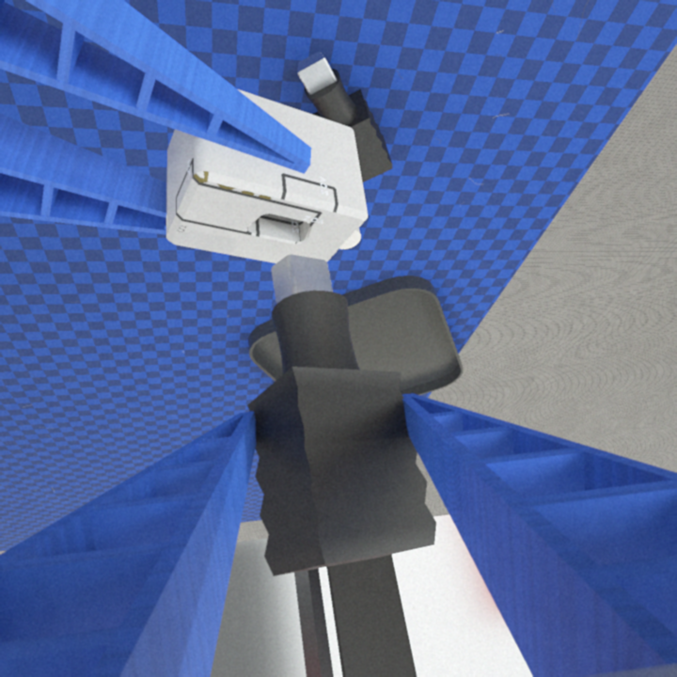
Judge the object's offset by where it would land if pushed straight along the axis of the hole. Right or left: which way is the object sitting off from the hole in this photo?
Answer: right
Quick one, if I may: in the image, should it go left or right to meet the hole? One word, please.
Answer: left
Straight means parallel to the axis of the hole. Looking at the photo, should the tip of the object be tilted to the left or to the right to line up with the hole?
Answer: To the right.
